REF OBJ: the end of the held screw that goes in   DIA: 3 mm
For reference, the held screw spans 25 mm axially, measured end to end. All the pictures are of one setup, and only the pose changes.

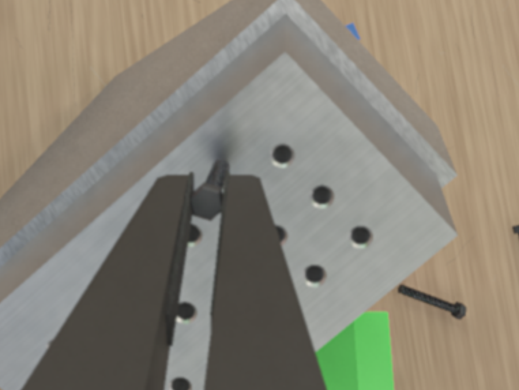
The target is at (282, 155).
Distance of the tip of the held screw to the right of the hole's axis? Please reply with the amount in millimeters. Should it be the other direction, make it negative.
-10.0
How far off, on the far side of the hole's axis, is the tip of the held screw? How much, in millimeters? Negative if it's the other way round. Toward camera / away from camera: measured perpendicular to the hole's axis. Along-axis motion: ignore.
2.8
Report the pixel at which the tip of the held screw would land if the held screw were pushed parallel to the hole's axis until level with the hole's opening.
(221, 165)

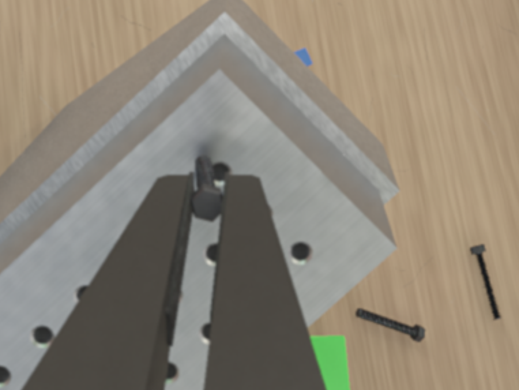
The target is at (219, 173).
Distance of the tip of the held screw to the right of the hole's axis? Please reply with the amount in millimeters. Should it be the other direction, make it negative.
-3.0
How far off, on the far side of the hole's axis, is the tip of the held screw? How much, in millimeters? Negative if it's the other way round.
-1.6
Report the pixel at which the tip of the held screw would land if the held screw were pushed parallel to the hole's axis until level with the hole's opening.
(203, 162)

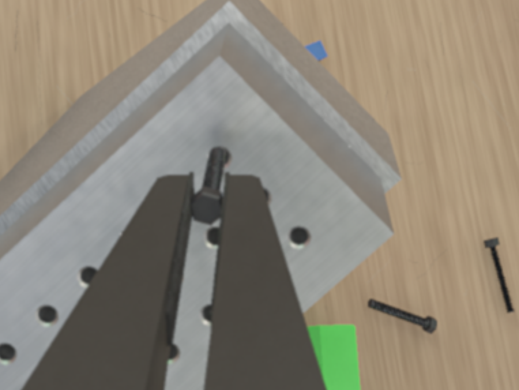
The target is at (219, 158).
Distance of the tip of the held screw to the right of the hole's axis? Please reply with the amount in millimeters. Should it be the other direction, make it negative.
-0.4
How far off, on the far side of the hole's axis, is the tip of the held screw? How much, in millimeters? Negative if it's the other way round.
-2.1
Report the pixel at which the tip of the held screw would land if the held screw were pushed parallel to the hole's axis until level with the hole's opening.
(219, 146)

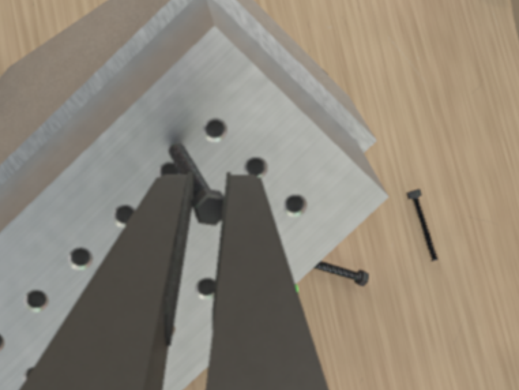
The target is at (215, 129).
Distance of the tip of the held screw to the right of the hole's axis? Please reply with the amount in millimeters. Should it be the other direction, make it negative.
-6.9
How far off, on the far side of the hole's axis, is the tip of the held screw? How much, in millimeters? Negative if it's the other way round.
1.8
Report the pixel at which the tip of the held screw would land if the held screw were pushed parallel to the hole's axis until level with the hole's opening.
(176, 147)

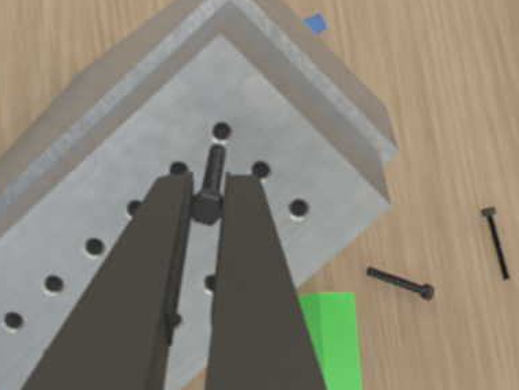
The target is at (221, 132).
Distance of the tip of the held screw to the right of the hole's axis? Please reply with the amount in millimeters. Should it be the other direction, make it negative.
0.0
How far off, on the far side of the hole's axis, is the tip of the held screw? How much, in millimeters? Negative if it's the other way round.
0.0
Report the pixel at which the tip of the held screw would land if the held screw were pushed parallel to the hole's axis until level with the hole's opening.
(221, 132)

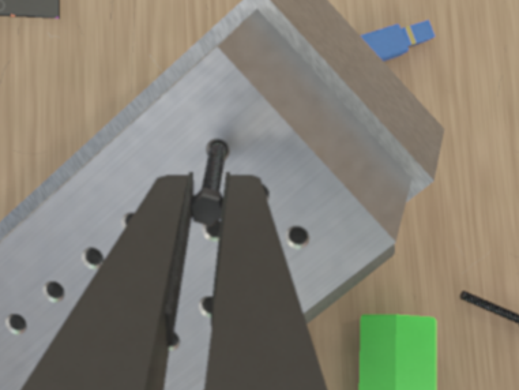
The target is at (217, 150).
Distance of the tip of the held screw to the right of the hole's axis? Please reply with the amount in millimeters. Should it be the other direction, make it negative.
0.1
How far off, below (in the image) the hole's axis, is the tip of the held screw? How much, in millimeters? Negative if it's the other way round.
-0.1
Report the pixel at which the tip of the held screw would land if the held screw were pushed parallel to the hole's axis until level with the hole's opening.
(218, 150)
